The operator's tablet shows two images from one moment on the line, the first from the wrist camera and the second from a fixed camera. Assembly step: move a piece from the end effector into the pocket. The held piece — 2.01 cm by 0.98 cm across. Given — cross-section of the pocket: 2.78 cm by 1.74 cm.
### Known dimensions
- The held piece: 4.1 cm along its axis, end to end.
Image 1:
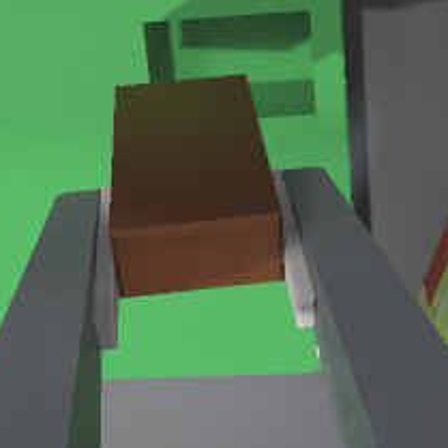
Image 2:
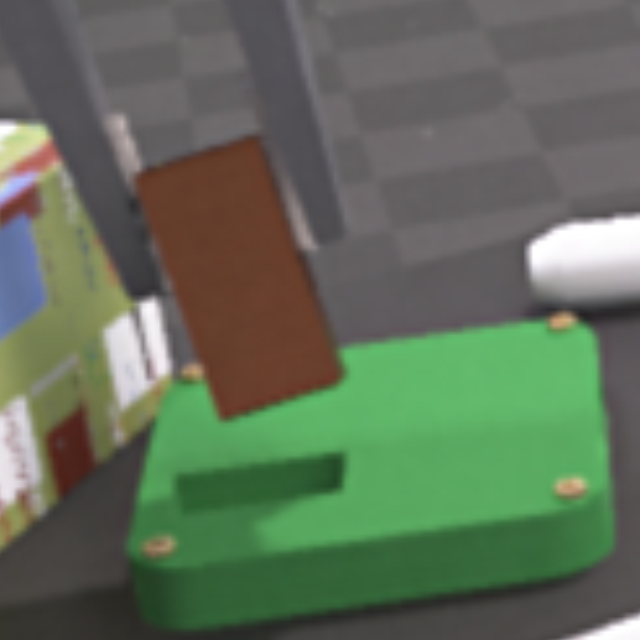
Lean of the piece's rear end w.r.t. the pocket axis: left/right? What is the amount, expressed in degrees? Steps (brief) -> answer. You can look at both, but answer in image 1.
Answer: Leading end at (183, 106)
30 mm back along its center line: (194, 208)
If it were straight, that would be at (145, 158)
The difference has a component of 46.0 px right
At about 7.79 px/mm, that's 46.0 / 7.79 = 5.9 mm
Its rear end leans asin(5.9 / 30) = 11° that way, so its leading end points left
Answer: right, 11°
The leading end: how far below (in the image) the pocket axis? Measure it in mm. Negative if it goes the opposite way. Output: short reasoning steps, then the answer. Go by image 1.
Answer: Leading end at (183, 106), pocket at (229, 68)
Gap along the axis ≈ 11.9 mm
Pushed straight in, it lands at (195, 91)
Its miss has a component of 23.2 px down in the image
Scale that way ≈ 5.88 px/mm
Offset = 23.2 / 5.88 = 3.9 mm
Answer: 3.9
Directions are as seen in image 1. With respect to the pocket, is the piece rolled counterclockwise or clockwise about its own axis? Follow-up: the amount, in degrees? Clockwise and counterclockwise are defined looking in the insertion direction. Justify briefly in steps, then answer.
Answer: Across its leading end, its midline runs from (123, 112) to (243, 101)
Matched to the pocket, that would run from (123, 114) to (243, 99)
So it's rolled about 1° clockwise
Answer: clockwise, 1°
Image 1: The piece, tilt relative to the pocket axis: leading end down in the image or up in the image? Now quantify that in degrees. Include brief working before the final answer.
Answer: Leading end at (183, 106)
30 mm back along its center line: (194, 208)
If it were straight, that would be at (145, 158)
The difference has a component of 51.4 px down in the image
At about 7.53 px/mm, that's 51.4 / 7.53 = 6.8 mm
Its rear end leans asin(6.8 / 30) = 13° that way, so its leading end points up in the image
Answer: up, 13°
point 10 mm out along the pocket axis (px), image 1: (222, 80)
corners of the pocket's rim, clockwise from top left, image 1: (142, 22), (309, 10), (316, 114), (154, 124)
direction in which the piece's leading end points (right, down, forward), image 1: [-0.11, -0.52, 0.85]
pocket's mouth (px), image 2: (257, 483)
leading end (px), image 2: (285, 400)
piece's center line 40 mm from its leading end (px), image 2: (201, 161)
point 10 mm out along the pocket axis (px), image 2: (246, 425)
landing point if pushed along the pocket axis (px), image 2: (298, 469)
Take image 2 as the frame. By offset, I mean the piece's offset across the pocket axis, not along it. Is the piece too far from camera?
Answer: Yes
